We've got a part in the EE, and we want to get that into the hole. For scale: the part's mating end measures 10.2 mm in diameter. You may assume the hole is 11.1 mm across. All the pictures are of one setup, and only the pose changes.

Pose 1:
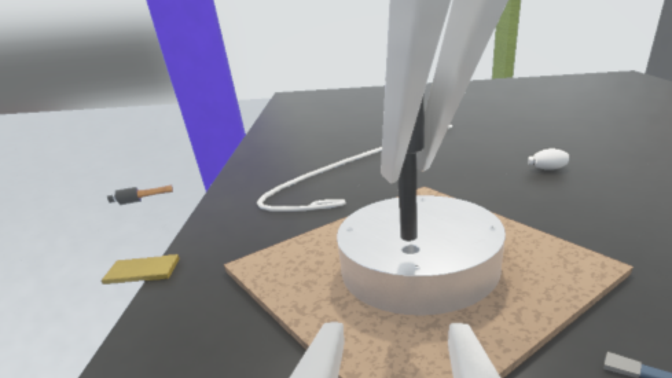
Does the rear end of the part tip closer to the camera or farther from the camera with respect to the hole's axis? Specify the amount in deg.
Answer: 0°
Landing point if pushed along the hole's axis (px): (409, 256)
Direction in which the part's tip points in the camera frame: [0.04, 0.82, 0.58]
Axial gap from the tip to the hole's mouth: 12.2 mm

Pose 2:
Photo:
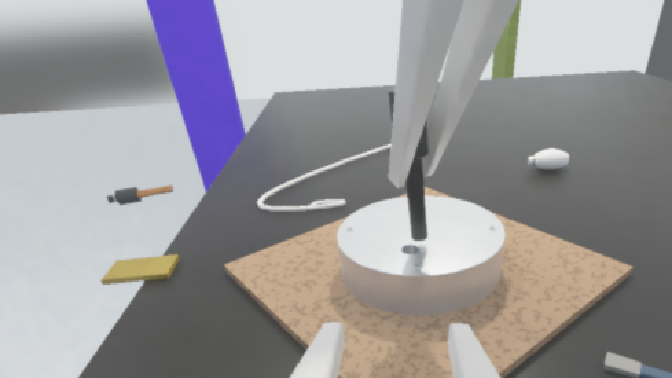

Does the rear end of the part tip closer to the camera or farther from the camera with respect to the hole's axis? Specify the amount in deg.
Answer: Closer, 1°
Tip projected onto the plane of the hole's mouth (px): (419, 245)
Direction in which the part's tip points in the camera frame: [0.11, 0.81, 0.58]
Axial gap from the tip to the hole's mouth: 5.2 mm

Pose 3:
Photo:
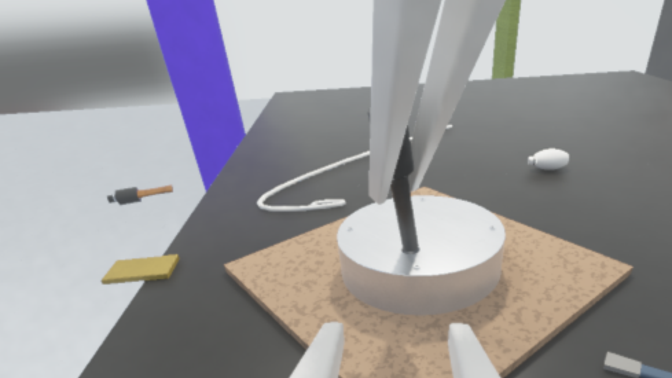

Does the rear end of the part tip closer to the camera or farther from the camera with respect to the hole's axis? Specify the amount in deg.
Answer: Closer, 9°
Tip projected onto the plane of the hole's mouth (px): (410, 249)
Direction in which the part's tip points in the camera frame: [0.16, 0.71, 0.69]
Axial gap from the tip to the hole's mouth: 1.5 mm

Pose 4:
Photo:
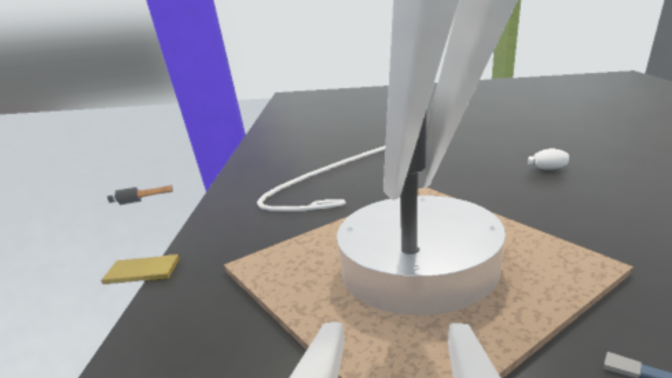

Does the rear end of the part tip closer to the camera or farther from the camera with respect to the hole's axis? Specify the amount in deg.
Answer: Closer, 2°
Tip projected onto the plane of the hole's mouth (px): (409, 250)
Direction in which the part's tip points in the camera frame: [0.02, 0.80, 0.60]
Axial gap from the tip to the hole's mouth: 0.5 mm

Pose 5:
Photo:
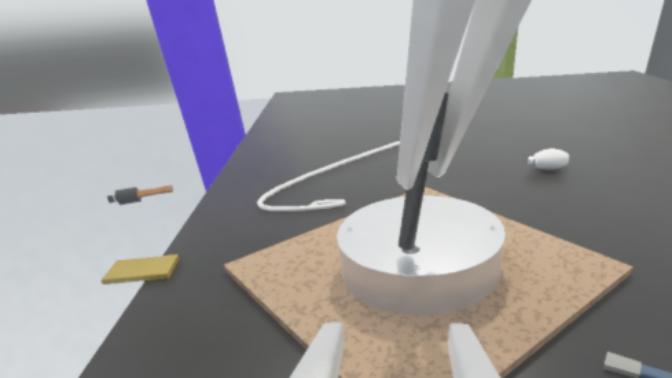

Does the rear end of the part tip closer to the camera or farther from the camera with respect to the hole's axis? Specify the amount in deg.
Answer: Farther, 9°
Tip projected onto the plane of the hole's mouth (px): (406, 256)
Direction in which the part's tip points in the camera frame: [-0.14, 0.89, 0.44]
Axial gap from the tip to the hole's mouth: 5.9 mm

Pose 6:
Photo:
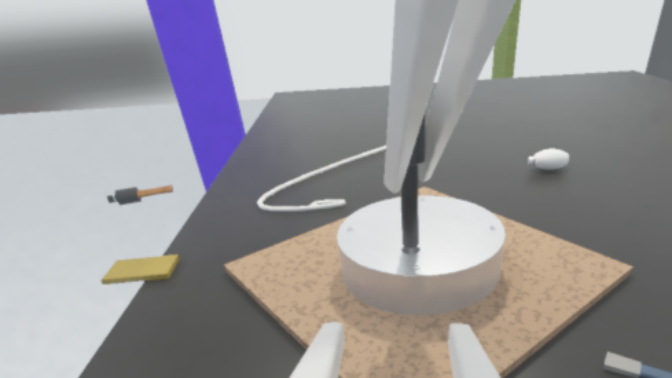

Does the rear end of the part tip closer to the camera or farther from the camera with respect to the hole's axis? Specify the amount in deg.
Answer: 0°
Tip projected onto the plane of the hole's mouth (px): (410, 249)
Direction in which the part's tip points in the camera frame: [0.04, 0.82, 0.58]
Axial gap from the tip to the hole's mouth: 3.3 mm

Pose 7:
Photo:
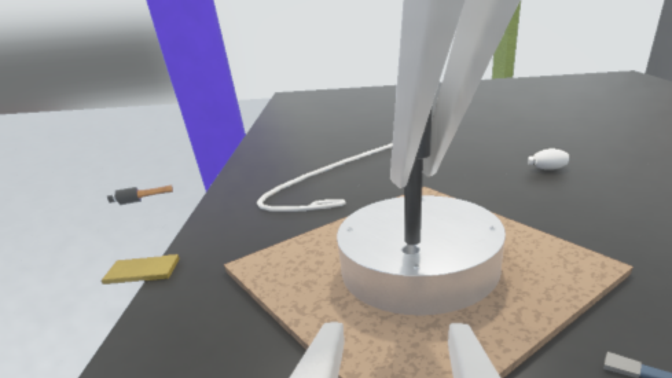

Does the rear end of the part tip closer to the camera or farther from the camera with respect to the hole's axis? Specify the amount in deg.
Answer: Farther, 3°
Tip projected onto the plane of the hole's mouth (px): (412, 250)
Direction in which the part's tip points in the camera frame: [0.01, 0.85, 0.53]
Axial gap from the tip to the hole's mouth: 5.7 mm

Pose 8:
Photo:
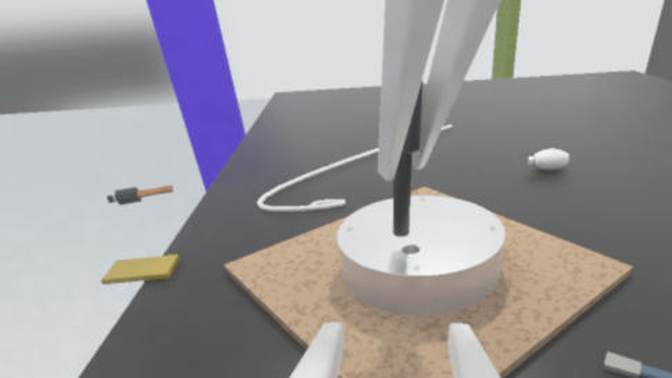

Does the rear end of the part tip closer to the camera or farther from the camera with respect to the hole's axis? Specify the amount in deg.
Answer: Closer, 1°
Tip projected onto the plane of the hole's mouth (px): (401, 247)
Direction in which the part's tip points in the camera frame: [-0.01, 0.81, 0.59]
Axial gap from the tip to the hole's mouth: 9.3 mm
